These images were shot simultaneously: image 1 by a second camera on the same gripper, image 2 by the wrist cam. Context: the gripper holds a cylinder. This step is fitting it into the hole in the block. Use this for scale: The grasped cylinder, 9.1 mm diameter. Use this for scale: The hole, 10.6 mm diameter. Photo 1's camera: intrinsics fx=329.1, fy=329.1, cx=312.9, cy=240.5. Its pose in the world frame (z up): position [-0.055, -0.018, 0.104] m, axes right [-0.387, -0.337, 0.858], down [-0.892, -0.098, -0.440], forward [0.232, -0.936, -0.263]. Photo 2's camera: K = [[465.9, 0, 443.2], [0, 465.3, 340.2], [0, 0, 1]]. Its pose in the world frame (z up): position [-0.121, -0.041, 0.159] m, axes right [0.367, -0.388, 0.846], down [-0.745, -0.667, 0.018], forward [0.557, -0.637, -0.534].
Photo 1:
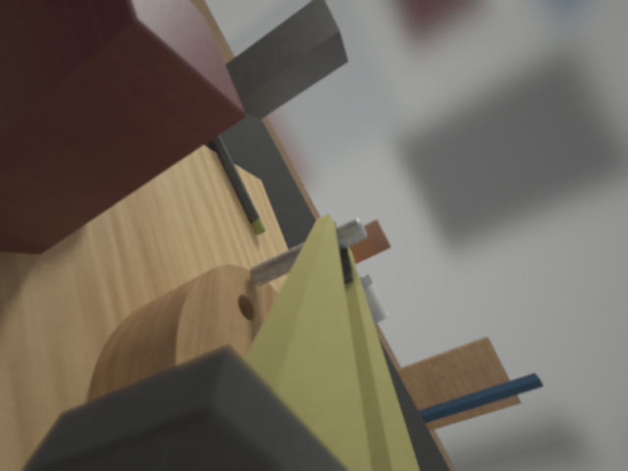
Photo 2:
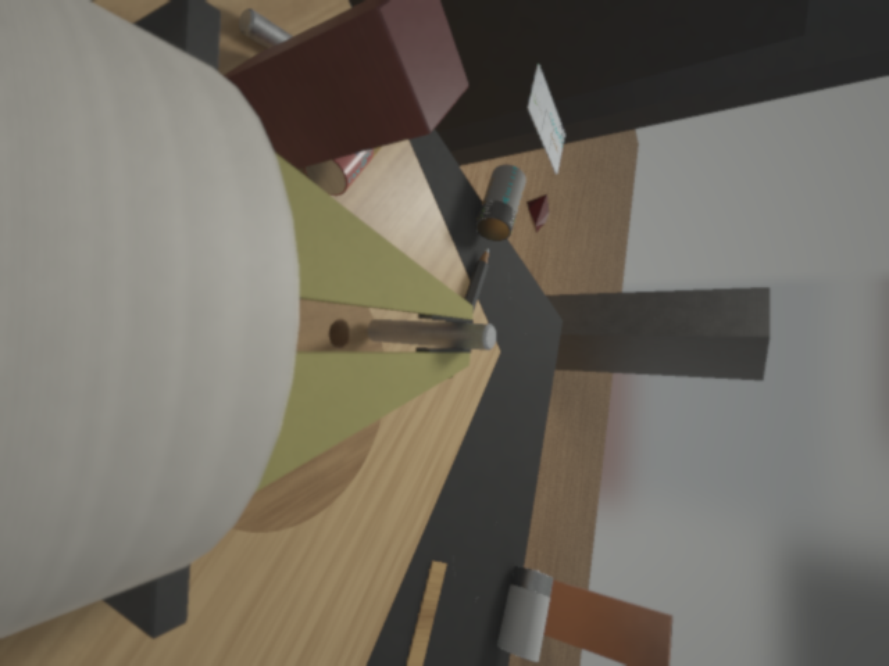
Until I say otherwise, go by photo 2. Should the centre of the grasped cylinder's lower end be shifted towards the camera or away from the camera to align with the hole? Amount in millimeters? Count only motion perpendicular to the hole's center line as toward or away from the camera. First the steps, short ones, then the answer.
Photo 2: leading end at [373, 330], hole at [340, 334]
Photo 1: leading end at [254, 277], hole at [247, 307]
Let g be the gap along the axis, d the offset away from photo 2's camera, and s the offset downward in photo 2
s ≈ -1.6 mm
In photo 2 it looks 12.8 mm out along the axis: 0.71 g + 0.7 d = 12.8
In photo 1 it looks -10.3 mm across the axis (down is positive): -0.56 d + 0.83 s = -10.3
Solving: g = 2.2 mm, d = 16.0 mm
Answer: towards, 16.0 mm

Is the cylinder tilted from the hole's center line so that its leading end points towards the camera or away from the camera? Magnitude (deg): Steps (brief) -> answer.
Leading end at [373, 330]
50 mm back along its center line: [486, 337]
If it were straight, that would be at [486, 330]
The difference has a component of 0.2 px away from the camera
At about 1.35 px/mm, that's 0.2 / 1.35 = 0.1 mm
Its back end leans asin(0.1 / 50) = 0° that way
Answer: 0 deg

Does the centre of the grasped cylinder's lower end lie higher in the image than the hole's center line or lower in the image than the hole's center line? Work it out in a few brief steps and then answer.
Leading end at [373, 330], hole at [340, 334]
Gap along the axis ≈ 2.1 mm
Pushed straight in, it lands at [369, 330]
Its miss has a component of 4.2 px up in the image
Scale that way ≈ 2.61 px/mm
Offset = 4.2 / 2.61 = 1.6 mm
Answer: higher

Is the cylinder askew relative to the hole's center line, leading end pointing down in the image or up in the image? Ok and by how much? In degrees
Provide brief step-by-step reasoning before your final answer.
Leading end at [373, 330]
50 mm back along its center line: [486, 337]
If it were straight, that would be at [486, 330]
The difference has a component of 6.3 px down in the image
At about 2.96 px/mm, that's 6.3 / 2.96 = 2.1 mm
Its back end leans asin(2.1 / 50) = 2° that way, so its leading end points up in the image
Answer: up, 2 deg
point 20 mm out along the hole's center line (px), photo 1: [289, 286]
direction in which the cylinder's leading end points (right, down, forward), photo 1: [-0.88, 0.41, 0.24]
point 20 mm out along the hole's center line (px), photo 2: [382, 334]
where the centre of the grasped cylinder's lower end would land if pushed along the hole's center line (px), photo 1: [250, 279]
